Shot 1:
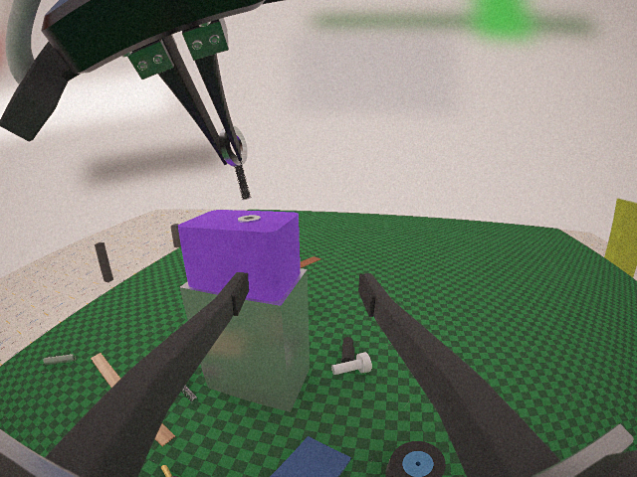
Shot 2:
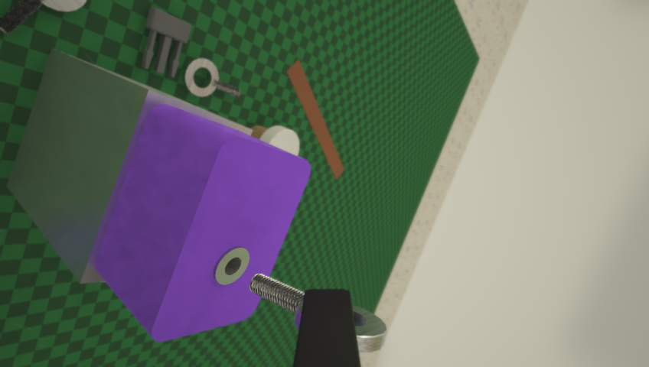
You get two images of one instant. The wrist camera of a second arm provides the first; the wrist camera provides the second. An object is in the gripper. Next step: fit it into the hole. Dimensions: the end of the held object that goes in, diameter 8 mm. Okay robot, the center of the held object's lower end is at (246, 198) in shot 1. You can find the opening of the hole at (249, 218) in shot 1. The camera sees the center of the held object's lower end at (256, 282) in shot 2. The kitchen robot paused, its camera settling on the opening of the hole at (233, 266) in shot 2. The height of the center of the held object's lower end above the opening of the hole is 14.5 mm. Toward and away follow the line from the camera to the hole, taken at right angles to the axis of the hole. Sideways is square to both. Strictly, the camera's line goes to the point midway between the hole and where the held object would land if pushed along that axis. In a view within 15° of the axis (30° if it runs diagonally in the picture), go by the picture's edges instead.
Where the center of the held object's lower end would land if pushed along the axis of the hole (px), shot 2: (233, 264)
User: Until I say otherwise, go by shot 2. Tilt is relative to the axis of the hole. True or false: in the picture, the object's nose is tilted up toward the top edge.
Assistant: False
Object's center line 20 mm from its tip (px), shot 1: (240, 172)
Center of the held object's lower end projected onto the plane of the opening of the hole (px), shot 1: (248, 218)
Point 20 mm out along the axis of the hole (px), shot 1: (247, 191)
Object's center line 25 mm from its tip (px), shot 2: (305, 305)
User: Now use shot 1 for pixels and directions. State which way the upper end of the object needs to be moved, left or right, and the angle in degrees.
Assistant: Right, 10 degrees
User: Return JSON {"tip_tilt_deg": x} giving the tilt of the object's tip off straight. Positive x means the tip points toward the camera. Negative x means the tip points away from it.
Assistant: {"tip_tilt_deg": 4}
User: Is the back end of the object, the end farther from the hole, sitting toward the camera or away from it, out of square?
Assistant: Away from it
